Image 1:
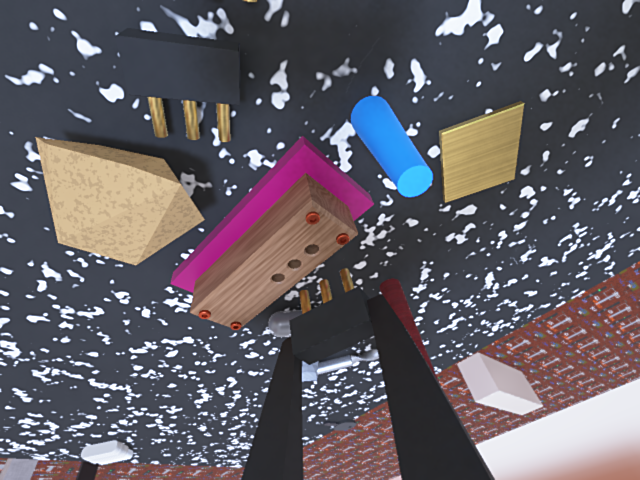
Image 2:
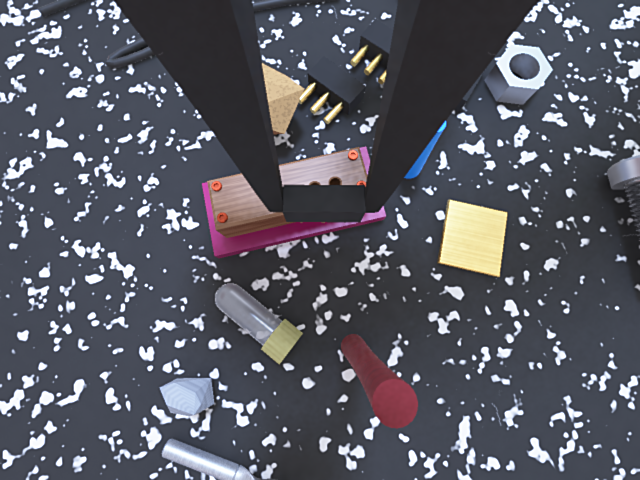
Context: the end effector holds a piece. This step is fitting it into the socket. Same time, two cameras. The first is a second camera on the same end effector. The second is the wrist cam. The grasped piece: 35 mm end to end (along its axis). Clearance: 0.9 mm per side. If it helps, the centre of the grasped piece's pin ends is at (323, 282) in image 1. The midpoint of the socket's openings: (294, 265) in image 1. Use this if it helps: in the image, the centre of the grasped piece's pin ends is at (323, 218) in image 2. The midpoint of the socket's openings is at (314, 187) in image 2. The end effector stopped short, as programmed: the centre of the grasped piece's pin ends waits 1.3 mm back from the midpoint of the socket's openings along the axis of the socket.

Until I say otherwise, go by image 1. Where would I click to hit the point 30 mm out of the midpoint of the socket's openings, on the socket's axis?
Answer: (301, 318)
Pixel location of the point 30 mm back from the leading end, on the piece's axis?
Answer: (335, 334)
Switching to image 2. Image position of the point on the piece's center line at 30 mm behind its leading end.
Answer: (323, 201)
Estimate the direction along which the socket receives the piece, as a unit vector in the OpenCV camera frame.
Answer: [0.01, 0.20, 0.98]
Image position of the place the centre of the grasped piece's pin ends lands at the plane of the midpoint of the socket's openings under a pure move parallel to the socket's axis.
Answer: (323, 219)
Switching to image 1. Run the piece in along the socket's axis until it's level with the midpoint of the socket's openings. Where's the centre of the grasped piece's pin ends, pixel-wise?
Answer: (323, 280)
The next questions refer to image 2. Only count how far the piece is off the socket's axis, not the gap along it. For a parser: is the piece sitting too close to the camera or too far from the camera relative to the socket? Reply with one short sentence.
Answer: It is too close to the camera.
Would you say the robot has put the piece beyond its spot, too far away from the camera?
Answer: No
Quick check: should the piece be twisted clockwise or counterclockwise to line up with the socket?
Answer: counterclockwise
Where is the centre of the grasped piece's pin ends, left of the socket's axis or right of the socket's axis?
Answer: right
